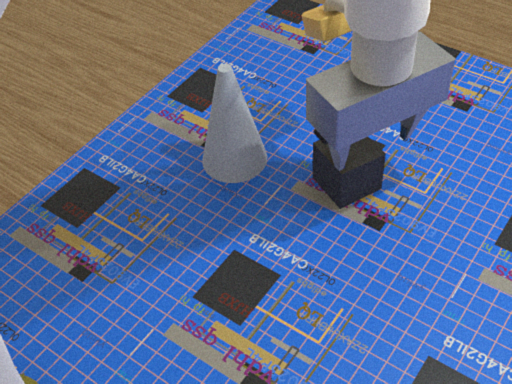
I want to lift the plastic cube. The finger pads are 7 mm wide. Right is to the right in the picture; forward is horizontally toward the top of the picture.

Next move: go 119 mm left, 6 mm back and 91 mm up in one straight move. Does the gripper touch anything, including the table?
No.
